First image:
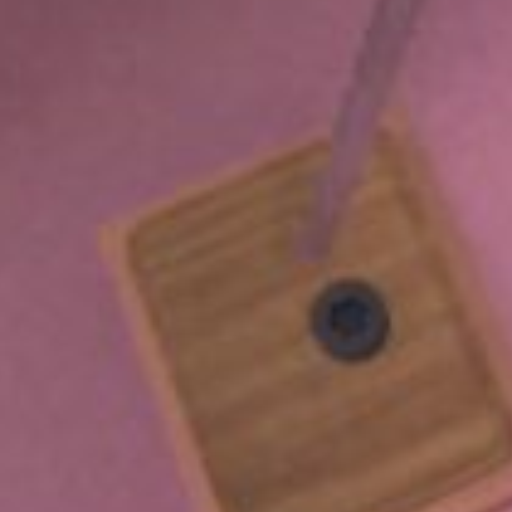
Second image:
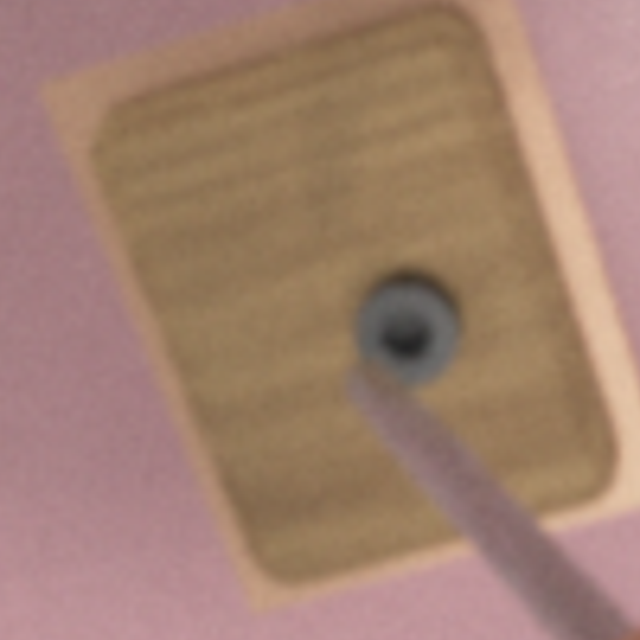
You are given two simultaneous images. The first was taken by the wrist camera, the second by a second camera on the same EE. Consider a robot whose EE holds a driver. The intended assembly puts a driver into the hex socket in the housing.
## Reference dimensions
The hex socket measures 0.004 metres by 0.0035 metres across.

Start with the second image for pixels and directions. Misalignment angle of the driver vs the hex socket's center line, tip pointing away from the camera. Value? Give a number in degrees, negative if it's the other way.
12

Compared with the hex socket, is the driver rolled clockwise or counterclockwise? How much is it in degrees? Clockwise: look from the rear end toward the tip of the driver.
Hard to tell from this view: somewhere between 26 degrees clockwise and 6 degrees counterclockwise. A closer look or another angle would help.

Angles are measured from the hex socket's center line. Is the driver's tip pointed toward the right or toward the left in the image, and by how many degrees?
Toward the left, 13°

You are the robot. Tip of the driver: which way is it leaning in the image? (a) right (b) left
b

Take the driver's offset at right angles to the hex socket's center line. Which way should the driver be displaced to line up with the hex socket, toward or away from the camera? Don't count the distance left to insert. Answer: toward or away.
away

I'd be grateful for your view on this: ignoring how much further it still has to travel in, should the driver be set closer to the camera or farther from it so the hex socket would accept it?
farther

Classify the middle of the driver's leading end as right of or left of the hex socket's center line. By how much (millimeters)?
left, 2 mm

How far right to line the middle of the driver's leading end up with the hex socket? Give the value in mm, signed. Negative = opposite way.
2
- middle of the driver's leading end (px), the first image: (312, 245)
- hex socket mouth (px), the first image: (347, 316)
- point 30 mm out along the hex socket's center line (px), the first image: (302, 246)
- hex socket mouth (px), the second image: (406, 337)
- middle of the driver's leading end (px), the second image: (368, 382)
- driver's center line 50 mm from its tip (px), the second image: (549, 584)
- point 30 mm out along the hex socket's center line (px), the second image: (361, 489)
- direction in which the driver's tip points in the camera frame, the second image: [-0.29, -0.34, 0.89]
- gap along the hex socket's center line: 18 mm
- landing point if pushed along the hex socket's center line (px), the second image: (395, 298)
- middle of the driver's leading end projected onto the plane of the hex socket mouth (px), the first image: (338, 287)

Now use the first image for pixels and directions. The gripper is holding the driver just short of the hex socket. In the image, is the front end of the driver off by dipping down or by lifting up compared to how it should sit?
down

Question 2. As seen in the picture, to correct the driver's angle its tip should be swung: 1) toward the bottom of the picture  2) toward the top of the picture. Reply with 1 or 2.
2
